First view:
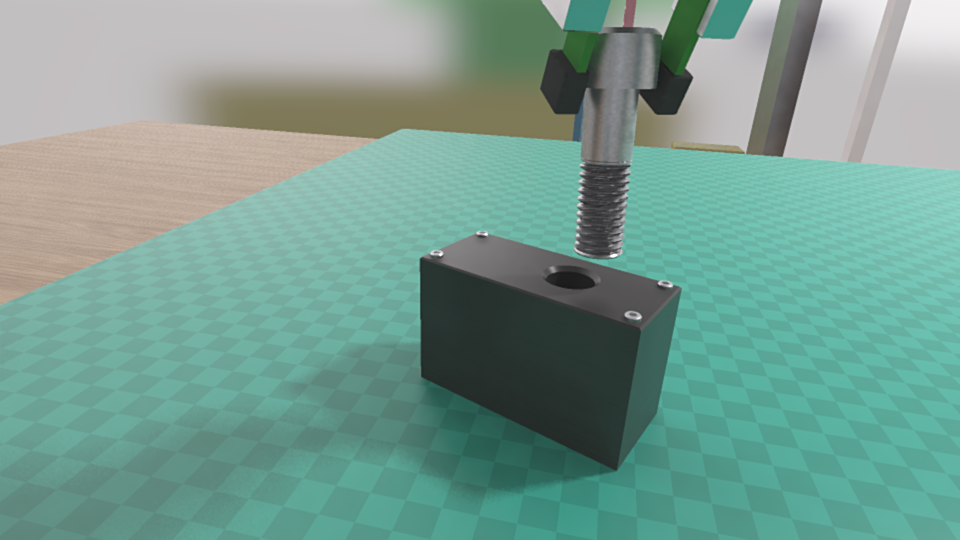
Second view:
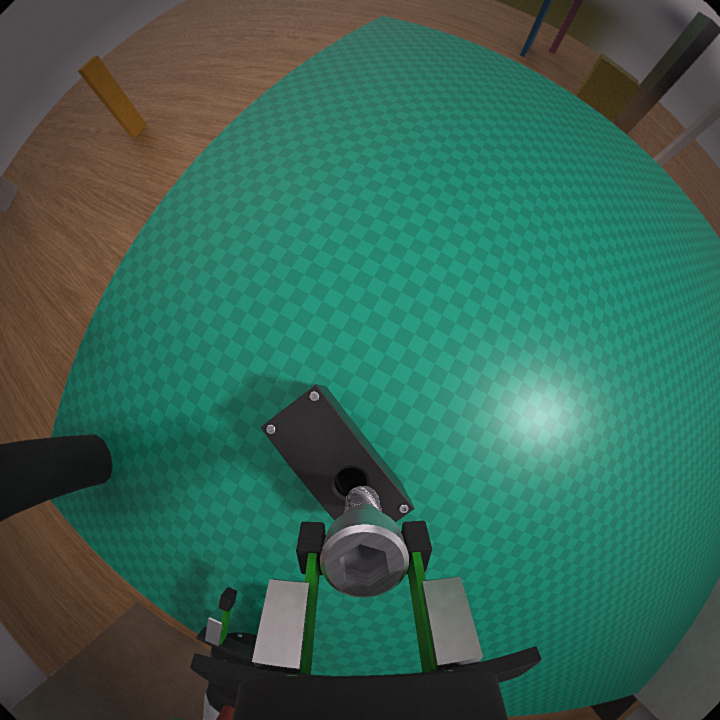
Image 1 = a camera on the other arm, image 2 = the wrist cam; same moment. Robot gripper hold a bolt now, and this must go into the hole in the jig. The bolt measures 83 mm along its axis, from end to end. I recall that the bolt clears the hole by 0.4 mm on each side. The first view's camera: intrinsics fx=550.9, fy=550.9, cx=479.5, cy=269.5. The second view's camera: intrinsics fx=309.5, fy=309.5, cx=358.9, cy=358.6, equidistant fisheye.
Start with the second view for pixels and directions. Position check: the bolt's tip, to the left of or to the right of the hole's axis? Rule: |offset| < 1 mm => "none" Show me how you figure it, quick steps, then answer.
Tip at [362, 500], hole at [350, 483]
Gap along the axis ≈ 13.4 mm
Pushed straight in, it lands at [362, 493]
Its miss has a component of 11.5 px right
Scale that way ≈ 1.58 px/mm
Offset = 11.5 / 1.58 = 7.3 mm
Answer: right
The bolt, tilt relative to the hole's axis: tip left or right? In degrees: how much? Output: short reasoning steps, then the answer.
Tip at [362, 500]
50 mm back along its center line: [363, 531]
If it were straight, that would be at [364, 537]
The difference has a component of 1.0 px left
At about 2.27 px/mm, that's 1.0 / 2.27 = 0.4 mm
Its tail end leans asin(0.4 / 50) = 0° that way
Answer: 0°
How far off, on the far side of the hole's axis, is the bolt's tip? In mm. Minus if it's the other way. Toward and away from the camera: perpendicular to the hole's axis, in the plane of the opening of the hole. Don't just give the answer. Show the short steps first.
The second view: tip at [362, 500], hole at [350, 483]
The first view: tip at [597, 252], hole at [570, 276]
Let g be the gap along the axis, d the offset away from the second view's camera, and s the offset to the right in the second view
s ≈ 7.3 mm
In the second view it looks 10.0 mm out along the axis: 0.29 g + 0.96 d - 0.06 s = 10.0
In the first view it looks 11.2 mm out along the axis: 0.92 g - 0.36 d + 0.18 s = 11.2
Solving: g = 13.4 mm, d = 6.8 mm
Answer: 6.8
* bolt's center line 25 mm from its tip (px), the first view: [603, 191]
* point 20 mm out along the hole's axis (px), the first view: [575, 232]
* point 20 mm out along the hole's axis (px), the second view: [350, 493]
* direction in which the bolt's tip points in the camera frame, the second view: [0.00, 0.17, 0.99]
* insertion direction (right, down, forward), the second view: [-0.01, 0.11, 0.99]
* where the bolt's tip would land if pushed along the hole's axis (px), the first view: [593, 282]
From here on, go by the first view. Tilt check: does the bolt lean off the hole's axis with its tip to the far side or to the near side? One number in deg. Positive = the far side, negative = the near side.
-3
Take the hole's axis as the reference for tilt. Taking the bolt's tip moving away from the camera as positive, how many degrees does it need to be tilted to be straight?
3°
